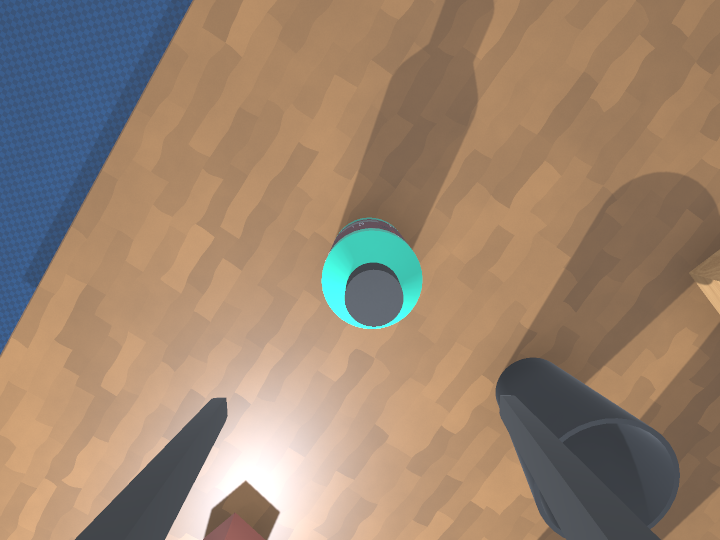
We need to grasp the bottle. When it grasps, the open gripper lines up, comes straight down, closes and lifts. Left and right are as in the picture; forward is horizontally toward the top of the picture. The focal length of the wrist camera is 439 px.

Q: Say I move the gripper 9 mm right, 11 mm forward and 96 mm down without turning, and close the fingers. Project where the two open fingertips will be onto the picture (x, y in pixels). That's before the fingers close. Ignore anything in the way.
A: (302, 288) and (459, 286)

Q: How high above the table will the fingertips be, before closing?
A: 118 mm

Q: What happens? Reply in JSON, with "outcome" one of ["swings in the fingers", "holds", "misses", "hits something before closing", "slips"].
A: {"outcome": "holds"}
